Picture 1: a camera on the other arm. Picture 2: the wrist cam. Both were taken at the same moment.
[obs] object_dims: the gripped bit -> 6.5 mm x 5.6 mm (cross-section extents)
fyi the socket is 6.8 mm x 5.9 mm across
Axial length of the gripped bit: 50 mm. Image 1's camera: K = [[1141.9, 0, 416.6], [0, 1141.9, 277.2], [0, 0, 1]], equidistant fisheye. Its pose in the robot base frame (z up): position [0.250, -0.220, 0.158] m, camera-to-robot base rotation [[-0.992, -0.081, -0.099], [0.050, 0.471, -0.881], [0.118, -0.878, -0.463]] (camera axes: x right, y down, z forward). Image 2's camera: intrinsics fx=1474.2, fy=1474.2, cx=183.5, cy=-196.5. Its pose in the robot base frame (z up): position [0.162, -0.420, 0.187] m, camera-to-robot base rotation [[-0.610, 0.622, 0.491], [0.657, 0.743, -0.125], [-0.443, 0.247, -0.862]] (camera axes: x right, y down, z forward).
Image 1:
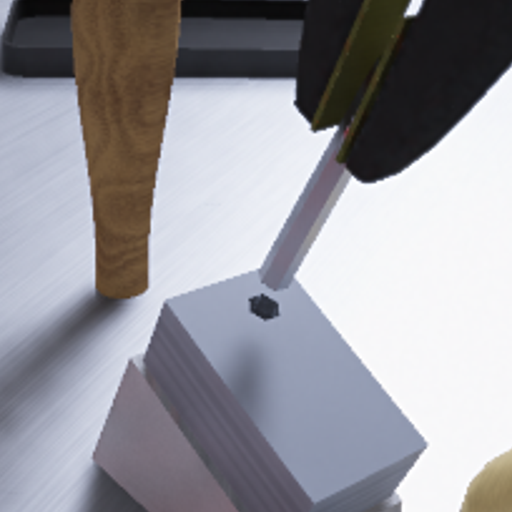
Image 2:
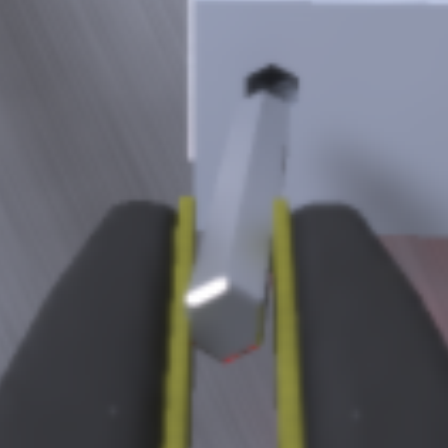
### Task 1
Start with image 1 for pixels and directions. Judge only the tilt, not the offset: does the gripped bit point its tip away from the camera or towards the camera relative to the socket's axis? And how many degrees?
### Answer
10.6° towards

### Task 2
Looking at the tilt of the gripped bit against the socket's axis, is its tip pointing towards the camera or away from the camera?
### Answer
Towards

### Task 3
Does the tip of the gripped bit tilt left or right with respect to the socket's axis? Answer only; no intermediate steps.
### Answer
Left

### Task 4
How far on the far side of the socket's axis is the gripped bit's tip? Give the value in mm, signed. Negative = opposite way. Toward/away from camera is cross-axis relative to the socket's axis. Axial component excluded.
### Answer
1
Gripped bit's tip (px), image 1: [272, 281]
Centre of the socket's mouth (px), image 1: [264, 307]
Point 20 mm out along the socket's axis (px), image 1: [297, 236]
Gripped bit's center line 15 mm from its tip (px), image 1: [306, 220]
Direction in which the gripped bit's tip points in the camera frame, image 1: [-0.47, 0.73, 0.50]
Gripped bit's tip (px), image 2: [263, 118]
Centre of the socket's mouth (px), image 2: [272, 91]
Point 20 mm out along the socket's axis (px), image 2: [273, 184]
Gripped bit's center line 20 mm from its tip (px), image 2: [251, 183]
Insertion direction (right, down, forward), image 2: [0.05, -0.27, 0.96]
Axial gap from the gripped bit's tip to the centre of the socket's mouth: 7 mm
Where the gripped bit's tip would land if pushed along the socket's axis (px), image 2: [263, 90]
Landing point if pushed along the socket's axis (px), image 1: [261, 303]

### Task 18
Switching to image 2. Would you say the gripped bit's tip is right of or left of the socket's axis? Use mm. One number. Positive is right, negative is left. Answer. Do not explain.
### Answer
-1

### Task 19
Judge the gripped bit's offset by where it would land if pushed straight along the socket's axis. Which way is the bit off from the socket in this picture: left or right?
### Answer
left
